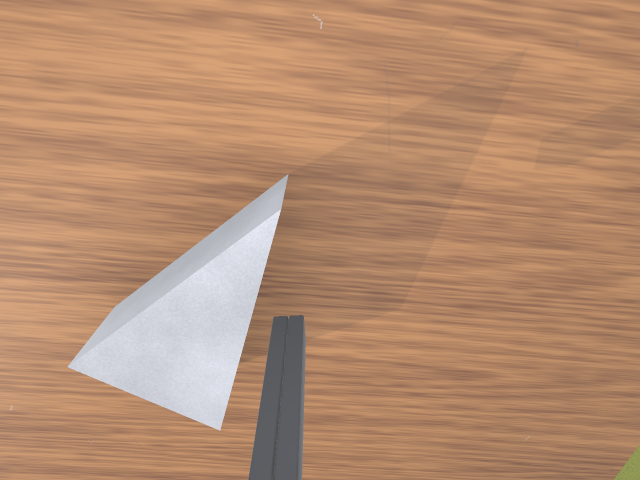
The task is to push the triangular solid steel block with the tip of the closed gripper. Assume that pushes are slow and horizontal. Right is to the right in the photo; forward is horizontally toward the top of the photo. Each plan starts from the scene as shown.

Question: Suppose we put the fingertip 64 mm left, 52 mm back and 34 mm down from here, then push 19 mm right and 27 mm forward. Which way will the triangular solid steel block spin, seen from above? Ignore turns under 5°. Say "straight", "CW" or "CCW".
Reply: straight

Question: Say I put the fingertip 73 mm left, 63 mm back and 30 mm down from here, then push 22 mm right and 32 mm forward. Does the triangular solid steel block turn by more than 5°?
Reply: No.

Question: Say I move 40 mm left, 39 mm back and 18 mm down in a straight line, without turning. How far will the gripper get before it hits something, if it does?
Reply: About 21 mm

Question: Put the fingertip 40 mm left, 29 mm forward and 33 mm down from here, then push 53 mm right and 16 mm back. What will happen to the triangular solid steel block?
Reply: It slides, and turns clockwise by about 30° (seen from above).

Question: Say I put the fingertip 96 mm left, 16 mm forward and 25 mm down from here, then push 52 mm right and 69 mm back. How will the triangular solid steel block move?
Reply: It slides, and turns counterclockwise by about 55° (seen from above).

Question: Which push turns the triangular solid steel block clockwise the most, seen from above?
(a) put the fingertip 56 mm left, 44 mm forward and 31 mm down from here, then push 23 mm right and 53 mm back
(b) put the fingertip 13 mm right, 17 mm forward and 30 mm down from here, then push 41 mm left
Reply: (a)

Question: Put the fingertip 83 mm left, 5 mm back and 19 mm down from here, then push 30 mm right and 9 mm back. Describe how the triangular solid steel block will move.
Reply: It slides, and turns counterclockwise by about 20° (seen from above).

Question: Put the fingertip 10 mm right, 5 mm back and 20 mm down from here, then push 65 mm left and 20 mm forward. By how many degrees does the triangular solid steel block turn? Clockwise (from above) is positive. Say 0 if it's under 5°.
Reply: -57
